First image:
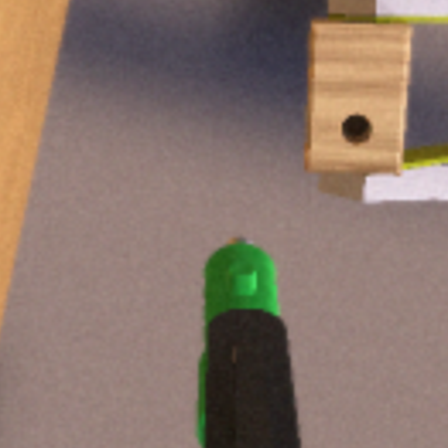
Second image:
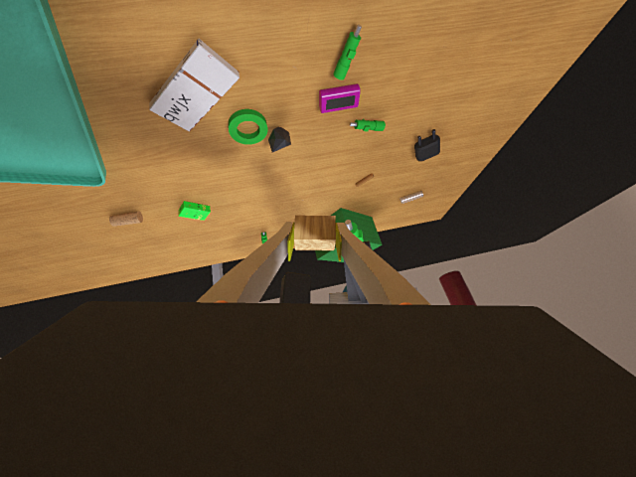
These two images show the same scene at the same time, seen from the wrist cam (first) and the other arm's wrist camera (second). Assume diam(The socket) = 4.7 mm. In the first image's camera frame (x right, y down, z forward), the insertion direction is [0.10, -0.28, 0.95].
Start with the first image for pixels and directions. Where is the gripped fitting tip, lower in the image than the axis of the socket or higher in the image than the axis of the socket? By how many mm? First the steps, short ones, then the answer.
Tip at (238, 246), socket at (356, 129)
Gap along the axis ≈ 8.8 mm
Pushed straight in, it lands at (243, 233)
Its miss has a component of 106.4 px down in the image
Scale that way ≈ 6.15 px/mm
Offset = 106.4 / 6.15 = 17.3 mm
Answer: Lower, 17.3 mm
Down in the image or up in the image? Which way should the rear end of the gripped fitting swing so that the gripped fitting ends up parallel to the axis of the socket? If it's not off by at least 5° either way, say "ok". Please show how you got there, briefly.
Tip at (238, 246)
10 mm back along its center line: (239, 281)
If it were straight, that would be at (233, 263)
The difference has a component of 18.4 px down in the image
At about 6.54 px/mm, that's 18.4 / 6.54 = 2.8 mm
Its rear end leans asin(2.8 / 10) = 16° that way, so its tip points up in the image
Answer: Up
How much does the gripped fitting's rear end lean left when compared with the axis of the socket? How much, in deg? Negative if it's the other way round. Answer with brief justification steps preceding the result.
Tip at (238, 246)
10 mm back along its center line: (239, 281)
If it were straight, that would be at (233, 263)
The difference has a component of 6.8 px right
At about 6.82 px/mm, that's 6.8 / 6.82 = 1.0 mm
Its rear end leans asin(1.0 / 10) = 6° that way, so its tip points left
Answer: -6
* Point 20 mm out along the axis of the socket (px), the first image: (359, 149)
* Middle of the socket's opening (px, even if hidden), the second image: (321, 239)
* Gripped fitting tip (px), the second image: (347, 222)
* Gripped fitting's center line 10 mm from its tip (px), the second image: (350, 229)
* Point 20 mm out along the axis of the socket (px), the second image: (321, 251)
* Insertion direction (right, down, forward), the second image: [0.02, -0.42, -0.91]
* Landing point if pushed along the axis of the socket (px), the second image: (349, 215)
